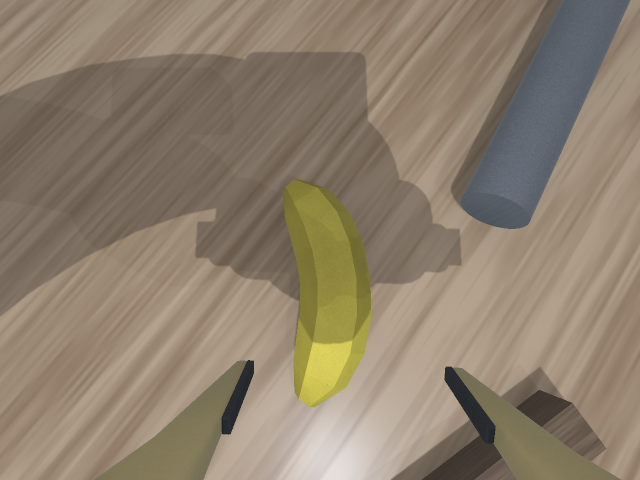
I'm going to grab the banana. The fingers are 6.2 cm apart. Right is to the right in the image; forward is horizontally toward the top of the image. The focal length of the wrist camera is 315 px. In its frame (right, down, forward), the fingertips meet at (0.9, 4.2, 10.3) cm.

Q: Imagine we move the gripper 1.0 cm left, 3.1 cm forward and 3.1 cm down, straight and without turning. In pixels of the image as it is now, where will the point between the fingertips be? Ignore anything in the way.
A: (319, 281)

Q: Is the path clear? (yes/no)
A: yes

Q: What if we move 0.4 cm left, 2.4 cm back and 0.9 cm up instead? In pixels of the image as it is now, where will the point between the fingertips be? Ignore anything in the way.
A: (339, 465)

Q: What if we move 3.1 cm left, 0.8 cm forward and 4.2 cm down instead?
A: (274, 331)
